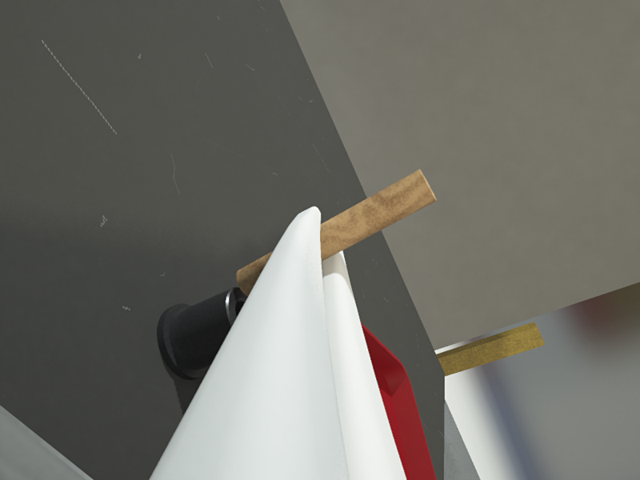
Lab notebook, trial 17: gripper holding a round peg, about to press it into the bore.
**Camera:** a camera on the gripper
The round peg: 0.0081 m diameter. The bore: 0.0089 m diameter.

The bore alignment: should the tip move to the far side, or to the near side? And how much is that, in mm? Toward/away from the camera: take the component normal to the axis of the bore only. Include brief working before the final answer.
Tip at (246, 283), bore at (247, 316)
Gap along the axis ≈ 2.2 mm
Pushed straight in, it lands at (239, 286)
Its miss has a component of 4.3 px to the far side
Scale that way ≈ 1.9 px/mm
Offset = 4.3 / 1.9 = 2.3 mm
So: near side, 2.3 mm
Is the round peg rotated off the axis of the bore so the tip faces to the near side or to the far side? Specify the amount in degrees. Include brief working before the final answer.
If it were straight, the round peg would be seen about 62° from end-on
It's seen about 61° from end-on
Its rear end leans 62 - 61 = 1° to the near side, so its tip points to the far side
So: far side, 1°
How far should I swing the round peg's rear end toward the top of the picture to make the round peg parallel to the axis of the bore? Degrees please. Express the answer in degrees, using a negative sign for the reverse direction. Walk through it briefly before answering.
Tip at (246, 283)
50 mm back along its center line: (418, 190)
If it were straight, that would be at (426, 204)
The difference has a component of 16.1 px toward the top of the picture
At about 4.38 px/mm, that's 16.1 / 4.38 = 3.7 mm
Its rear end leans asin(3.7 / 50) = 4° that way, so its tip points toward the bottom of the picture
So: -4
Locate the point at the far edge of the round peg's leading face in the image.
(253, 281)
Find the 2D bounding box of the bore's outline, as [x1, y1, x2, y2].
[236, 300, 257, 333]
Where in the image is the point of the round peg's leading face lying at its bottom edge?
(253, 297)
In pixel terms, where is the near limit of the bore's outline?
(239, 320)
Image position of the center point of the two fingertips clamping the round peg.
(319, 231)
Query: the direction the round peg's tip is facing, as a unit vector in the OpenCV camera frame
[-0.83, 0.46, 0.31]
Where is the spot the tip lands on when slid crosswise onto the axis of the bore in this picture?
(254, 313)
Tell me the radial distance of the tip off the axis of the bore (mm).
8.2 mm
